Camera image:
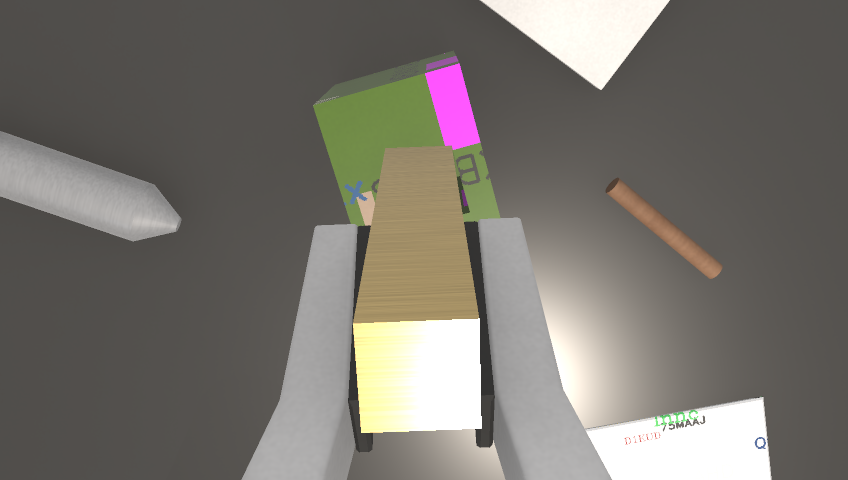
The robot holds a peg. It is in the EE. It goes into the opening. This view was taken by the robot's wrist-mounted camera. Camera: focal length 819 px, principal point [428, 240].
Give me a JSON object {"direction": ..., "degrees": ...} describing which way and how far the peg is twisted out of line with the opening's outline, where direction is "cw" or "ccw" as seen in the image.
{"direction": "cw", "degrees": 14}
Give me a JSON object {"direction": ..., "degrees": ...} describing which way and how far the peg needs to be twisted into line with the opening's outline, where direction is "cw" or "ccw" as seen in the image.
{"direction": "ccw", "degrees": 14}
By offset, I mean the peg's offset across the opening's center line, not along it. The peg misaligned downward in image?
No
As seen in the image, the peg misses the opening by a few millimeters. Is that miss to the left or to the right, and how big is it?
To the left, 1.3 mm
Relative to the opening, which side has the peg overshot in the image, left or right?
Left
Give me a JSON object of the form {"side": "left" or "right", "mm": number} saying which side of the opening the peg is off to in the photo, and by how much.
{"side": "left", "mm": 1.3}
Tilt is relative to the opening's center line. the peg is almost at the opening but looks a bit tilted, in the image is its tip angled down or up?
its tip is angled up.
